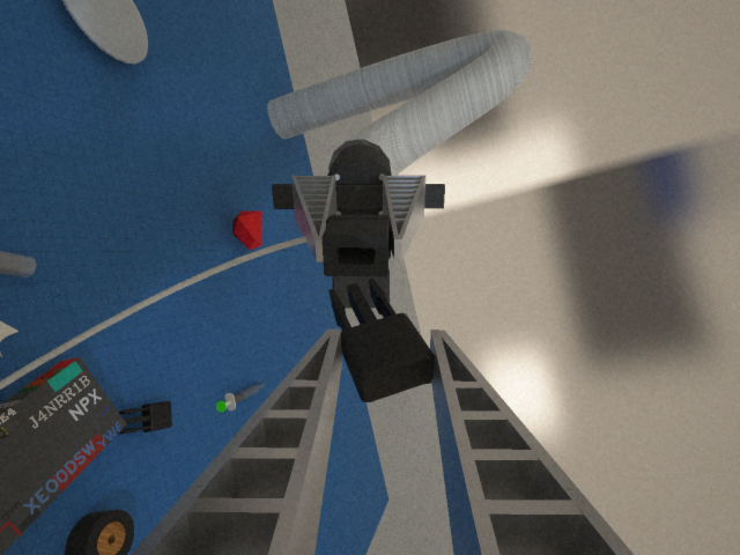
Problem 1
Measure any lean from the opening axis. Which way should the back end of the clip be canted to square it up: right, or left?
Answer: It should be canted left.
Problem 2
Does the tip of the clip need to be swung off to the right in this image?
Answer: Yes.
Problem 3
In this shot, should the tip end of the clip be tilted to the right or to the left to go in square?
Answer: It should be tilted to the right.
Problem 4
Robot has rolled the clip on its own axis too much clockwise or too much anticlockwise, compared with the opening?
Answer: anticlockwise
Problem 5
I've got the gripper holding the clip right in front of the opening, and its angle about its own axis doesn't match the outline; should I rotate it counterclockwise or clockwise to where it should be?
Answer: Rotate it 7° clockwise.
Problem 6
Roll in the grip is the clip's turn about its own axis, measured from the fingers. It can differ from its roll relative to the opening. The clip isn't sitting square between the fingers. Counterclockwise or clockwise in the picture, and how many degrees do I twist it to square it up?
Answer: Clockwise, 6°
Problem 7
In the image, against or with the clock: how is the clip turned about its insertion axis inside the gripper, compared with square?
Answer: against the clock
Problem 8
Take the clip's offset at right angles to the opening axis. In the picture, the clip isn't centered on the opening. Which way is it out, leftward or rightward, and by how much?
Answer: Rightward, 1.6 mm
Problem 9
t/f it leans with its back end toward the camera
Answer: false
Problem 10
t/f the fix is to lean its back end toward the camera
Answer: true
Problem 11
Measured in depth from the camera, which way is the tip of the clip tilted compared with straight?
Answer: Toward the camera
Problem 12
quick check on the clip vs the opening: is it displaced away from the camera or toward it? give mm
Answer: toward the camera, 8.7 mm
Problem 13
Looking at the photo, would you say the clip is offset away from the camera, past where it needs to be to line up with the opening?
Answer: No
